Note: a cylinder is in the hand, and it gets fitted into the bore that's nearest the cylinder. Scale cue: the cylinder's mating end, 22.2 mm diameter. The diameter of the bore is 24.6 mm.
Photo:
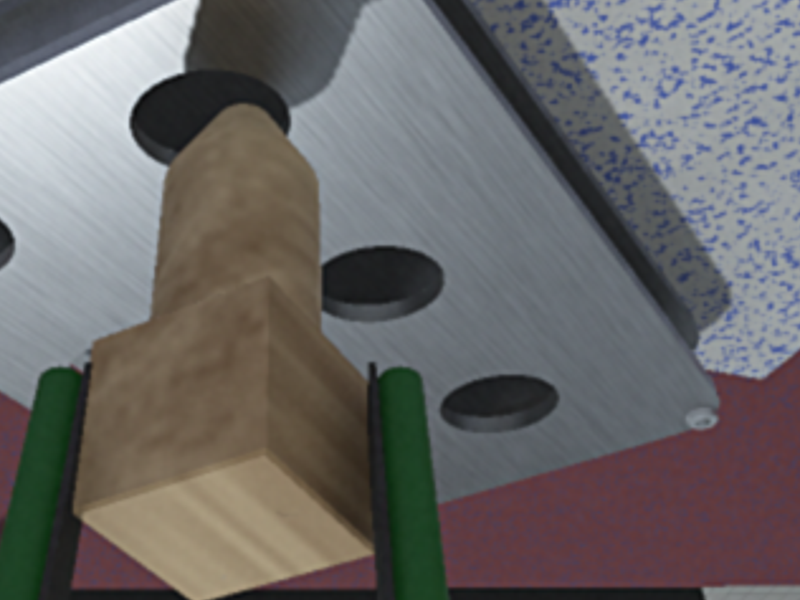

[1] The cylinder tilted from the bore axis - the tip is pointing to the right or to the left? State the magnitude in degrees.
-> 3° right
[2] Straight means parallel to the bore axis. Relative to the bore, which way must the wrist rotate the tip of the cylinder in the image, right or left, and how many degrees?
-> Left, 3 degrees
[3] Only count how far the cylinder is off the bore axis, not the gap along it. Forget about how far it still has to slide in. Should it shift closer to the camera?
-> No
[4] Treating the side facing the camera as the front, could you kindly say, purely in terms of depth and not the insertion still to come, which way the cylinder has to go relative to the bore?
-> Toward the back
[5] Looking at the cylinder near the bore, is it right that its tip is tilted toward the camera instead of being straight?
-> No
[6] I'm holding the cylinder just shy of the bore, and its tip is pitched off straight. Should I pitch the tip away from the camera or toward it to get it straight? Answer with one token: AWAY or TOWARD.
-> TOWARD
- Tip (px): (244, 123)
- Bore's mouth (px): (210, 124)
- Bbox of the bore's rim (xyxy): [129, 69, 290, 174]
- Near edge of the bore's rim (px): (208, 69)
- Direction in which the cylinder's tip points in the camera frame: [0.00, -0.67, 0.74]
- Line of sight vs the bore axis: 50°
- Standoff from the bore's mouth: 2 mm
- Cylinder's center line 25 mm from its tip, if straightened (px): (248, 263)
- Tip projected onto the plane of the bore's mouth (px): (243, 113)
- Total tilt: 6°
